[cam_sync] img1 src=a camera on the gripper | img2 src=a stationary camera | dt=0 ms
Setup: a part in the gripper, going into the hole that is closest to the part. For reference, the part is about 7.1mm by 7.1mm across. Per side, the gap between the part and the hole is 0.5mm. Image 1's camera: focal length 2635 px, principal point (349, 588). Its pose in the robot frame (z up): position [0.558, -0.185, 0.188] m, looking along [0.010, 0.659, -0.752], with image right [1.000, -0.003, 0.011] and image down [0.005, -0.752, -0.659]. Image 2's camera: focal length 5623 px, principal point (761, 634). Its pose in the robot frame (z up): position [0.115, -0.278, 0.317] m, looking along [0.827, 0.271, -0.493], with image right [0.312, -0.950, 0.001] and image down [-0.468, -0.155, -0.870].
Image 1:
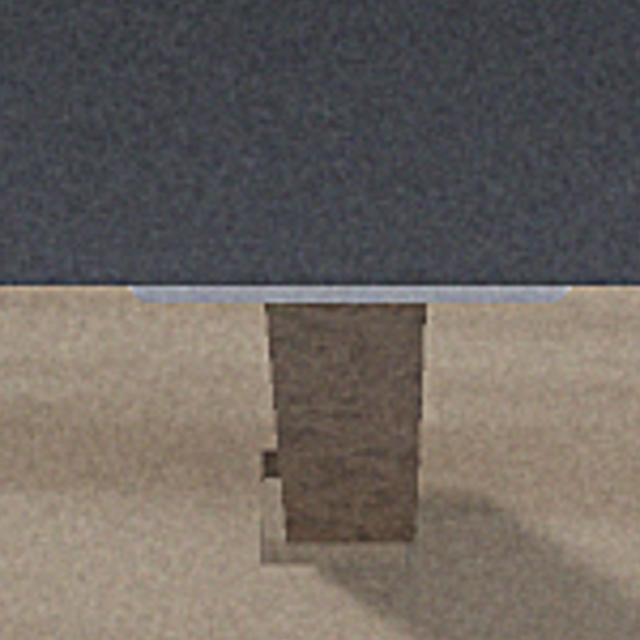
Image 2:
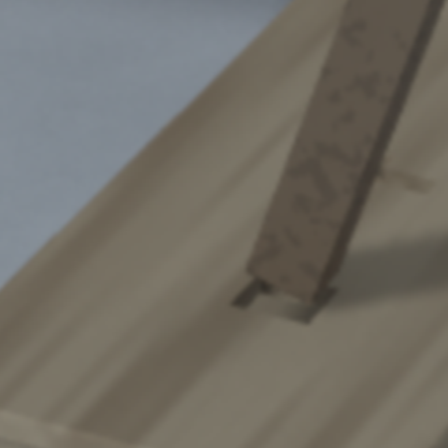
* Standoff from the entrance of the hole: 2.0 mm
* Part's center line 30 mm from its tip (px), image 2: (388, 21)
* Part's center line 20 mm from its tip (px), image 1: (347, 333)
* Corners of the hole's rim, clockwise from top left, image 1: (262, 449), (405, 450), (407, 565), (260, 565)

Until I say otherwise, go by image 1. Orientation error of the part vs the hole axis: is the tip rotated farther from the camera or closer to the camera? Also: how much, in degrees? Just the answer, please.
Farther, 16 degrees

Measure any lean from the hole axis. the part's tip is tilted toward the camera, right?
no
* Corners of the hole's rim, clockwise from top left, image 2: (262, 269), (340, 289), (308, 325), (229, 304)
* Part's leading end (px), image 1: (350, 485)
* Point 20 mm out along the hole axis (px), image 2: (297, 108)
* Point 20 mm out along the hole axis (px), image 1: (336, 265)
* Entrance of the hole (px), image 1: (333, 506)
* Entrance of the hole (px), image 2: (284, 297)
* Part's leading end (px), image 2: (290, 274)
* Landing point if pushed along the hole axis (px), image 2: (289, 293)
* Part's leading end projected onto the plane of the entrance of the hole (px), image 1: (350, 507)

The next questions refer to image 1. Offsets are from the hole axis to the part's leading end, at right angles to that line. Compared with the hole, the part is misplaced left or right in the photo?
Right

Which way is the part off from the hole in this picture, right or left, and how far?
Right, 0.9 mm
